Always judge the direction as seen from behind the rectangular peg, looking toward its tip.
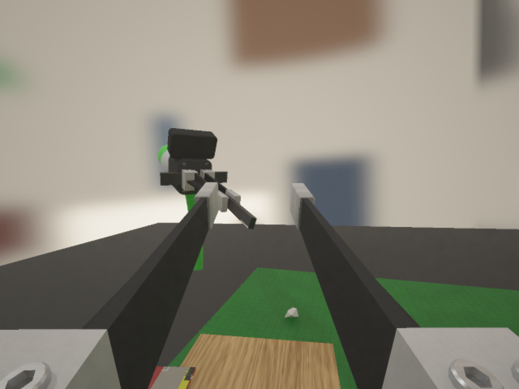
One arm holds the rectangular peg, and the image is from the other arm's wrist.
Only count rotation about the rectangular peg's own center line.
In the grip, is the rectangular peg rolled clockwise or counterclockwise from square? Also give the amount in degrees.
15 degrees counterclockwise
